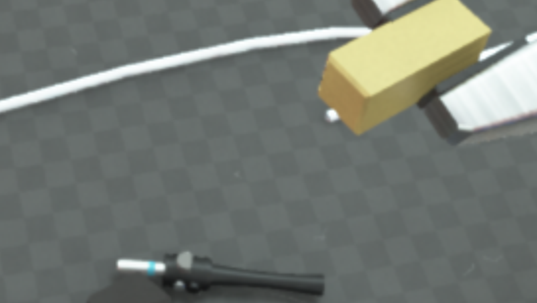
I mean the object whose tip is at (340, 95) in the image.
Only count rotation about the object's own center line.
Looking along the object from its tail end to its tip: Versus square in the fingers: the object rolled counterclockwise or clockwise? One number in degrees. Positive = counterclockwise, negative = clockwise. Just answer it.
-18.8

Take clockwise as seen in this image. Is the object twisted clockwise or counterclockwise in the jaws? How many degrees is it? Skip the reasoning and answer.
Counterclockwise, 18.8°

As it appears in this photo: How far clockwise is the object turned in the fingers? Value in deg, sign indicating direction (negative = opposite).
-18.8
